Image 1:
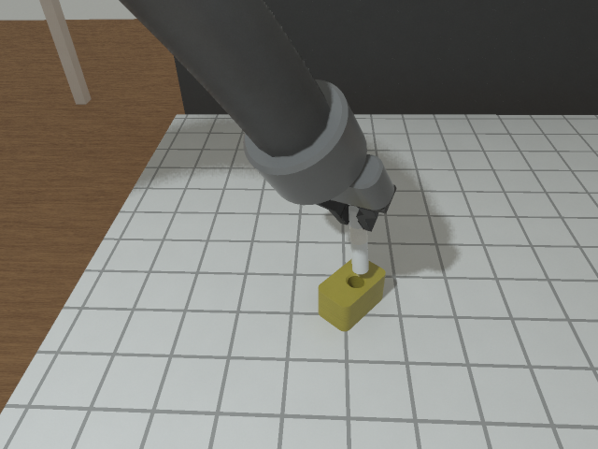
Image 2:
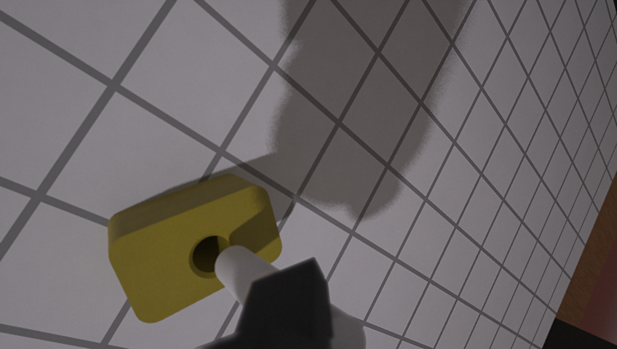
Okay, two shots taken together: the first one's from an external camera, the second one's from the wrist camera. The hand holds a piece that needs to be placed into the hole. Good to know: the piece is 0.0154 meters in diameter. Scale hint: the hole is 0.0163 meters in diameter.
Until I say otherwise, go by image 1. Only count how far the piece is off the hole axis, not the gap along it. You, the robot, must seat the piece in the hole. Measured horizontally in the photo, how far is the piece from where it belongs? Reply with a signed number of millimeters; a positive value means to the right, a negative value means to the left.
+3.5 mm
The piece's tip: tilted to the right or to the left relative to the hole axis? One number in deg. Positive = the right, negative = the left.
6
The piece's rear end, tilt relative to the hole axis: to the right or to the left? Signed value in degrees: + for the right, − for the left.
-6
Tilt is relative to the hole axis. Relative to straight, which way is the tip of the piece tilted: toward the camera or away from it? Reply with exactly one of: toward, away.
toward
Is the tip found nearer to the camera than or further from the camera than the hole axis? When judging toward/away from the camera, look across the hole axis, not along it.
Further
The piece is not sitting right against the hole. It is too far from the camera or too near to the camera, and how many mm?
Too far from the camera, by 2.9 mm.
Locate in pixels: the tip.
(360, 269)
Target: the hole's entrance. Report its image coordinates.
(356, 280)
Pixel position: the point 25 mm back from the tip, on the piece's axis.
(359, 248)
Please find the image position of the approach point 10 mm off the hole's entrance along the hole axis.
(356, 273)
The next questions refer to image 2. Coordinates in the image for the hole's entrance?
(213, 255)
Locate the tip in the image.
(233, 264)
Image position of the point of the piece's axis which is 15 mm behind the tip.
(247, 275)
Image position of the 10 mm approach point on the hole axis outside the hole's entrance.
(220, 265)
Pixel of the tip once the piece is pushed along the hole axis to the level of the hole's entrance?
(224, 253)
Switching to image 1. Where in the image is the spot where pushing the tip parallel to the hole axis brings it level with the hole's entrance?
(359, 278)
